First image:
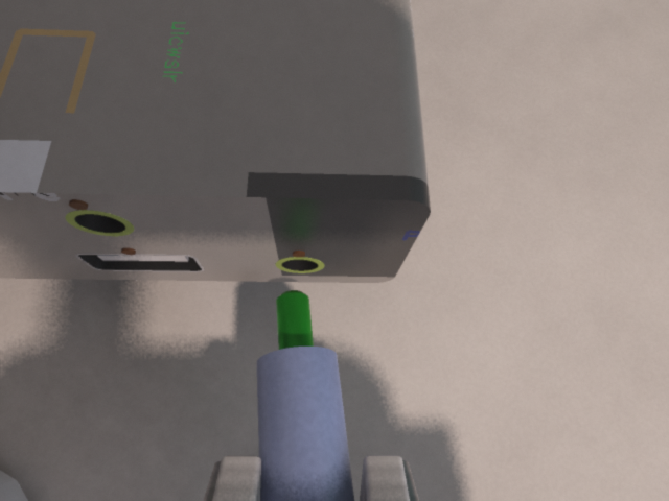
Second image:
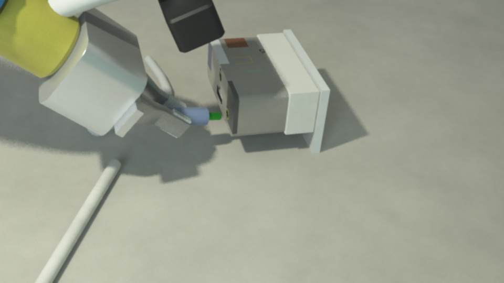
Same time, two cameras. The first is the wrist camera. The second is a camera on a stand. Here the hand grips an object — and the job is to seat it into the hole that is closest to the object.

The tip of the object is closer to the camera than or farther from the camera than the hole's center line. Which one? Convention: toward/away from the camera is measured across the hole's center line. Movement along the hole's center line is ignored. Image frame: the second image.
farther

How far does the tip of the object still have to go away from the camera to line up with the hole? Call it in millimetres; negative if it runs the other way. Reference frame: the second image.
-2.3

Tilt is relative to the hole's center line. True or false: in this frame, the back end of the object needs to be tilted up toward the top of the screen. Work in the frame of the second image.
False

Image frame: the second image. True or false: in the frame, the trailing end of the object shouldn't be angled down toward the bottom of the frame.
False

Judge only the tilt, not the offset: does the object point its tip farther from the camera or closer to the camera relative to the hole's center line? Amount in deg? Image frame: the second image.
farther, 11°

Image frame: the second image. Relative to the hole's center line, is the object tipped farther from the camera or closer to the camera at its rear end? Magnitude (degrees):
closer, 11°
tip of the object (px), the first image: [292, 295]
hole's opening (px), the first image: [300, 265]
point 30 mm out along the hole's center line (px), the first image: [293, 466]
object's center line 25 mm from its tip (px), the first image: [304, 459]
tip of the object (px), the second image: [220, 116]
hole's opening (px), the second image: [227, 114]
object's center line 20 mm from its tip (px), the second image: [193, 116]
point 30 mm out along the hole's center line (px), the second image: [185, 117]
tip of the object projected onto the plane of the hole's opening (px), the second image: [226, 115]
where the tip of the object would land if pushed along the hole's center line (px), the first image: [293, 269]

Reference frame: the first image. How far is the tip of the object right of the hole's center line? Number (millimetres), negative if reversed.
-1.1

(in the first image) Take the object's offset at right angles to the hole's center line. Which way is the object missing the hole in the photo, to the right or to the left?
It's missing it to the left.

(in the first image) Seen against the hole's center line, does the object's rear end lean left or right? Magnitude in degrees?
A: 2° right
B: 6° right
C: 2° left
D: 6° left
B

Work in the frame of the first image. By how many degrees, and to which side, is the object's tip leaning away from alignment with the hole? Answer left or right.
6 degrees, left

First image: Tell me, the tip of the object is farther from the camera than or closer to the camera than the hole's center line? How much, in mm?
farther, 2.3 mm

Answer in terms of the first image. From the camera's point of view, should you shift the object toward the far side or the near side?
The near side
